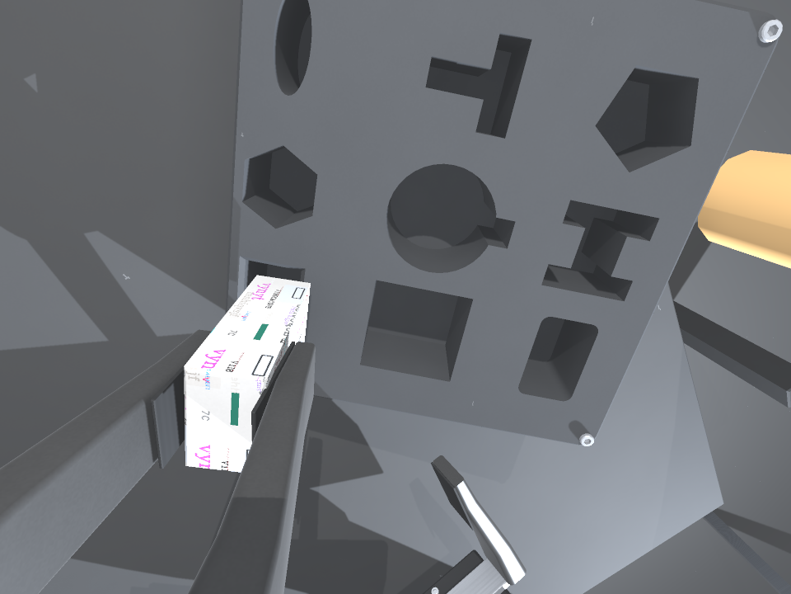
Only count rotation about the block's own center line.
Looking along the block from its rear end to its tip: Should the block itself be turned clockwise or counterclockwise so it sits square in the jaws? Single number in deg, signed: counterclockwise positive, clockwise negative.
+4
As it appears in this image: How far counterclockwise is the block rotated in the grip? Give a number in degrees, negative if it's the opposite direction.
-4
